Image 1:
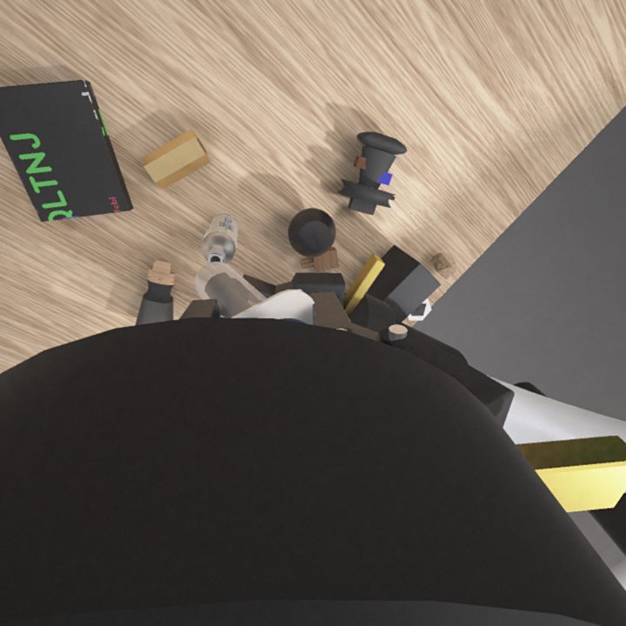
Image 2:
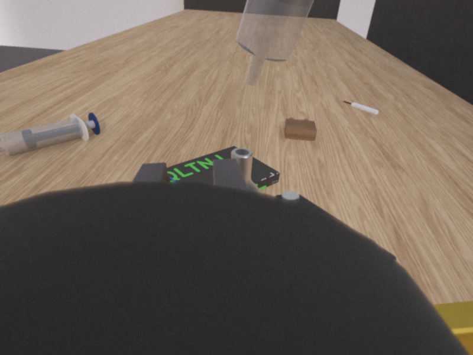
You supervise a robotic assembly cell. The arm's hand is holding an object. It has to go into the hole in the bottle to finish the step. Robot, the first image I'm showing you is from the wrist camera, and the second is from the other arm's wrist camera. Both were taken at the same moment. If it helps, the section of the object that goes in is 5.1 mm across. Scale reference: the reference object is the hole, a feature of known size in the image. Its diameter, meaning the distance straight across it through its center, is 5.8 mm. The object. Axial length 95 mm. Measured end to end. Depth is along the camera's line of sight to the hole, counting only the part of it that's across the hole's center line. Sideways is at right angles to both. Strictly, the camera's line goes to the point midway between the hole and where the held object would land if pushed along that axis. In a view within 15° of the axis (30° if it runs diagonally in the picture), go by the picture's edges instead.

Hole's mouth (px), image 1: (215, 260)
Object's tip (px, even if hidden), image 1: (210, 274)
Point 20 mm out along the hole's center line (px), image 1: (212, 272)
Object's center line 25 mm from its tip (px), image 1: (222, 288)
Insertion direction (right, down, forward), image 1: [-0.17, -0.45, 0.88]
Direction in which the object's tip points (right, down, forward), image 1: [-0.46, -0.34, 0.82]
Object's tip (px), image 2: (250, 82)
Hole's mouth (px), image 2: (242, 152)
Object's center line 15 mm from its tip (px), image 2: (264, 43)
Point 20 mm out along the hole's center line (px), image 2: (245, 105)
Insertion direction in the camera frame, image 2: [-0.05, 0.85, 0.53]
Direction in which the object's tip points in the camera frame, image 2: [-0.28, 0.68, 0.67]
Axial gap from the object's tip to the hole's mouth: 28.3 mm
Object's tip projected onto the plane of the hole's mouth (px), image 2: (245, 151)
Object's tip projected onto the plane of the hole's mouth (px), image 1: (215, 257)

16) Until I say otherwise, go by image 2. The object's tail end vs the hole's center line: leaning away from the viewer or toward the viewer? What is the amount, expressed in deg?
11.8° toward

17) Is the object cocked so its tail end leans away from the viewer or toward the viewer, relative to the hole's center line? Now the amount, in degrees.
11.8° toward

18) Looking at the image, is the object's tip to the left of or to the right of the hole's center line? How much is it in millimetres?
1.4 mm right

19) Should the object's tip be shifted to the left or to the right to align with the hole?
Left

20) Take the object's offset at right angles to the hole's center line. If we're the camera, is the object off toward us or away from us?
away from us

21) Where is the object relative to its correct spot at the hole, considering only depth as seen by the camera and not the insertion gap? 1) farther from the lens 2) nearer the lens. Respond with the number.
1

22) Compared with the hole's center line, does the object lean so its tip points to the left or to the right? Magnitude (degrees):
14.1° left
